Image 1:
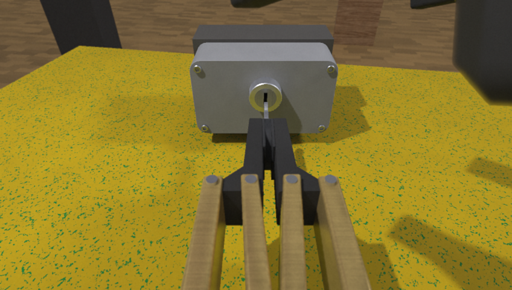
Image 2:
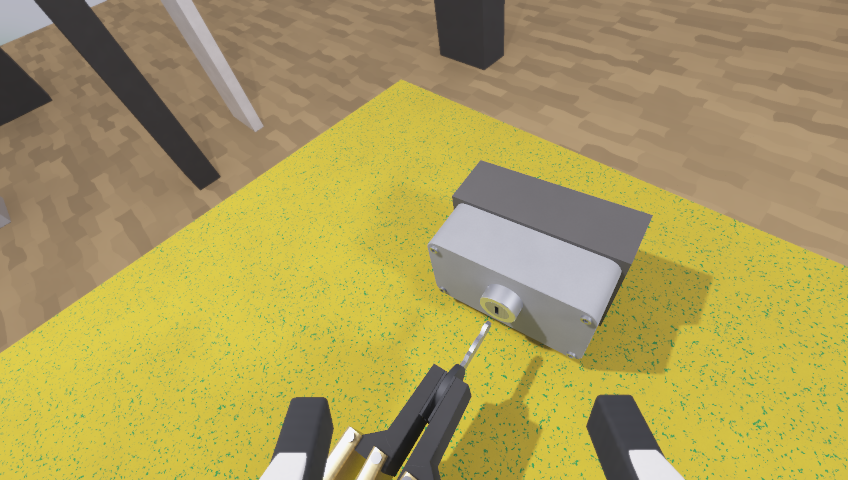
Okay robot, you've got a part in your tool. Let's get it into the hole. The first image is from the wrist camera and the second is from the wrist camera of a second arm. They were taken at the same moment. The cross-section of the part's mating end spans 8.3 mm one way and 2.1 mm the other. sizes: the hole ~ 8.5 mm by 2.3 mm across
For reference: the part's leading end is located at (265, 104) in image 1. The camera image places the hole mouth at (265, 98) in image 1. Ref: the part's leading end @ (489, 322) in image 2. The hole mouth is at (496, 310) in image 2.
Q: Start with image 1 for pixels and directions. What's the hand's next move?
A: It's lined up and straight, so slide it straight in.

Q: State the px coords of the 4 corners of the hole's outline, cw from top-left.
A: (263, 92), (267, 92), (267, 104), (263, 104)

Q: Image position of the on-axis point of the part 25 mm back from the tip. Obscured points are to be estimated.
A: (266, 127)

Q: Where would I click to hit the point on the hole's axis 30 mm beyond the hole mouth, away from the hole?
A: (266, 124)

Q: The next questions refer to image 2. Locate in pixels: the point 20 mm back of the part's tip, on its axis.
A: (470, 354)

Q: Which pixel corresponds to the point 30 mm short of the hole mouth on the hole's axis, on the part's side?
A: (468, 357)

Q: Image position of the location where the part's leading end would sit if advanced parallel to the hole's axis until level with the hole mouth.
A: (496, 310)

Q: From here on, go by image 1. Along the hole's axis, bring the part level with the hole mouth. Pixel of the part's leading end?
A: (265, 98)
